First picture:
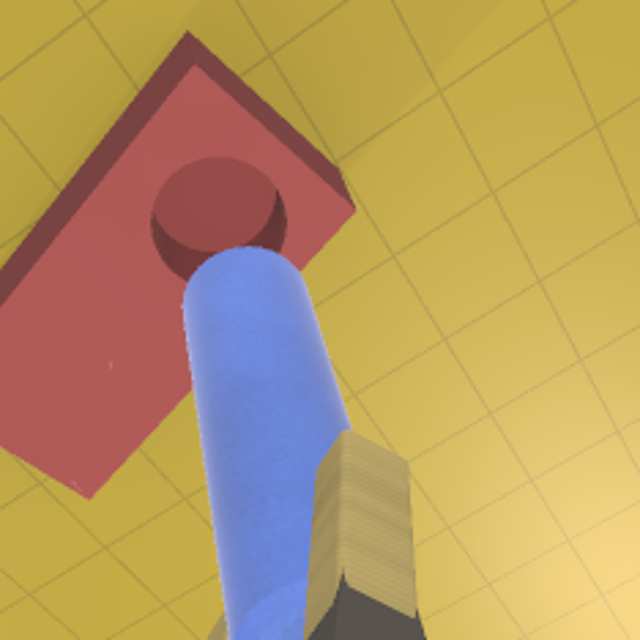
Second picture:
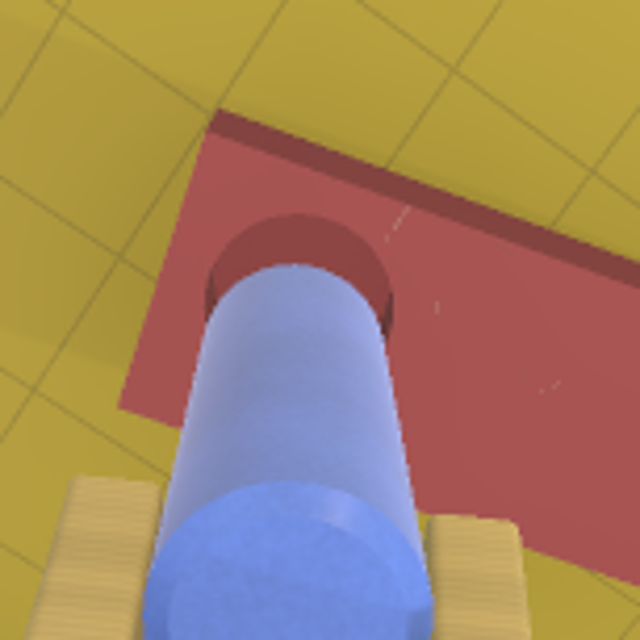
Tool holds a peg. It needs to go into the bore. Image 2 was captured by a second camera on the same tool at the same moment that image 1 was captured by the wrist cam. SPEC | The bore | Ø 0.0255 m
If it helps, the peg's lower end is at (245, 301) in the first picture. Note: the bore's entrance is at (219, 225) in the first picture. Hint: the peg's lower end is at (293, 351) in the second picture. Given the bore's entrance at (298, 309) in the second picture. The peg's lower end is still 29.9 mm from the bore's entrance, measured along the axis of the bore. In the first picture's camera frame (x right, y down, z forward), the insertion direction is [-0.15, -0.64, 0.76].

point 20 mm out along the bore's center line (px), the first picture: (228, 270)
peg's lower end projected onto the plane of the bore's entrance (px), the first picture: (230, 231)
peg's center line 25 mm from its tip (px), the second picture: (292, 408)
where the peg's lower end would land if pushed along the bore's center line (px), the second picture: (300, 292)
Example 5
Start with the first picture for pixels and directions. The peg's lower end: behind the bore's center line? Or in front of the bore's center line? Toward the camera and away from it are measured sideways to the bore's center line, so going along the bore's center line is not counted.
behind
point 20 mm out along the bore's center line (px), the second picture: (293, 348)
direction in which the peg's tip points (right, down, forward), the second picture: [-0.02, -0.37, 0.93]
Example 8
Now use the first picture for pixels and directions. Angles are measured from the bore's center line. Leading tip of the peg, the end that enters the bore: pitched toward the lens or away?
Toward the lens
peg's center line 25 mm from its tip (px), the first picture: (262, 379)
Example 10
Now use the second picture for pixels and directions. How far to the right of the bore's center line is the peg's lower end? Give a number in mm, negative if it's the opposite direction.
0.3
